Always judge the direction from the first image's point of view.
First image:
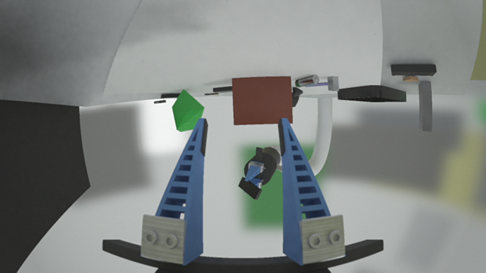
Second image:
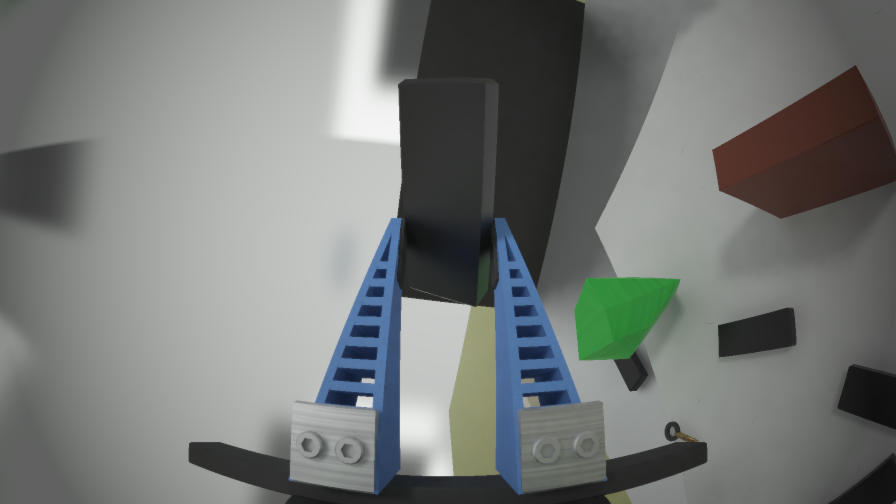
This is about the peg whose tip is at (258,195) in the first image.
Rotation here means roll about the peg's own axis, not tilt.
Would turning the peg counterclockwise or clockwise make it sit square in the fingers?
counterclockwise
